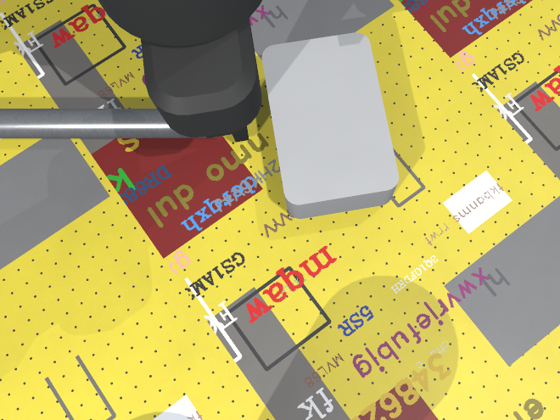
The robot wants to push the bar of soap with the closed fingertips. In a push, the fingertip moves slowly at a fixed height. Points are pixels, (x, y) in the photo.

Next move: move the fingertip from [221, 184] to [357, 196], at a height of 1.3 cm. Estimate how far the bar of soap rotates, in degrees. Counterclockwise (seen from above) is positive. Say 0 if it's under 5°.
36
